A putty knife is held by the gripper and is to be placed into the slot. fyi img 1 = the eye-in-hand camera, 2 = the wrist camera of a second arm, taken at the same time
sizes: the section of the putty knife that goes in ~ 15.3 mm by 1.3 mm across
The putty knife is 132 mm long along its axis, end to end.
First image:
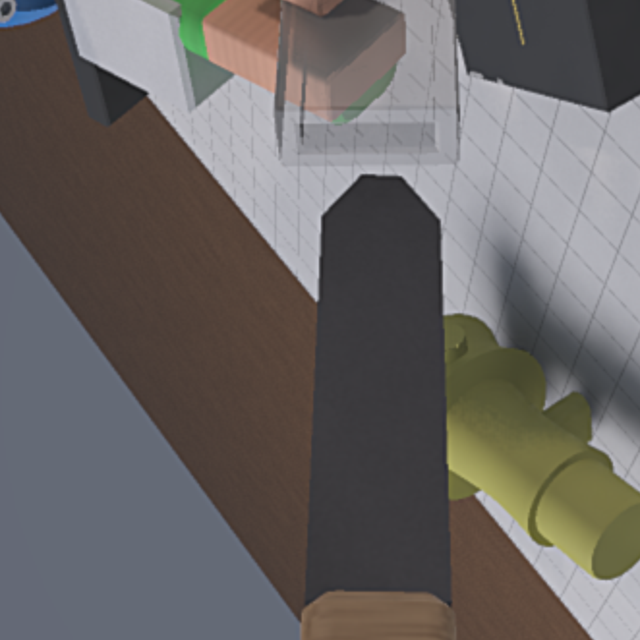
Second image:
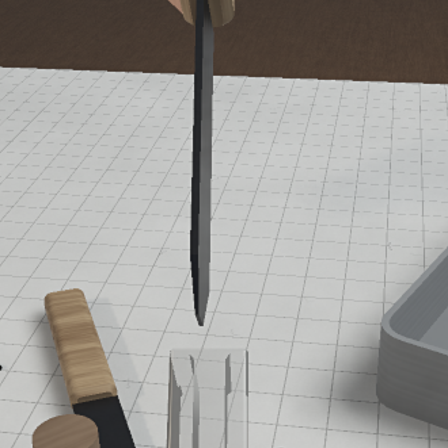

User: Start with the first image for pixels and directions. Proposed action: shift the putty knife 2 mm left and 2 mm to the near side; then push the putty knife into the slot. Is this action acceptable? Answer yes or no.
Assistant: No. That move goes the wrong way. Twist the putty knife 5 degrees counterclockwise, as seen from its tail end. Move the putty knife 2 mm left and 2 mm to the far side. Then guide it straight in.
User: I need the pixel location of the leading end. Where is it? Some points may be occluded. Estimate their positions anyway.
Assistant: x=381, y=176
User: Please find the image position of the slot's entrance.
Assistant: x=368, y=138
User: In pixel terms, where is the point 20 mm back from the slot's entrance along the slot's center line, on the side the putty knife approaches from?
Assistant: x=366, y=248
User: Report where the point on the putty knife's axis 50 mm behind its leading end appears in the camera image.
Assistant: x=379, y=505
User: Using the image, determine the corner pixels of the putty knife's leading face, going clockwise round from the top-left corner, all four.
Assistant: x=361, y=173, x=401, y=175, x=401, y=179, x=361, y=177
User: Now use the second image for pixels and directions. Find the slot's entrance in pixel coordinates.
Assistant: x=211, y=374
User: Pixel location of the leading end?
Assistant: x=199, y=320
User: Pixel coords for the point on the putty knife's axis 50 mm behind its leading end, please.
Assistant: x=204, y=60
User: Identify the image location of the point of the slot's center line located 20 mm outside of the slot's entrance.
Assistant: x=213, y=254
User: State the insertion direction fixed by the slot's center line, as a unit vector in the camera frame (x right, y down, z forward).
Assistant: [0.00, 0.92, -0.39]
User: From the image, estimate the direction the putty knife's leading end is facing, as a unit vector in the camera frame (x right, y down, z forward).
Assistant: [0.00, 0.92, -0.39]
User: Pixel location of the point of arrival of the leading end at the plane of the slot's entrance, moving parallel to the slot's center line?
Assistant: x=198, y=377
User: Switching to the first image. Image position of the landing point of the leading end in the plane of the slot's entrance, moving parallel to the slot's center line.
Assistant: x=381, y=126
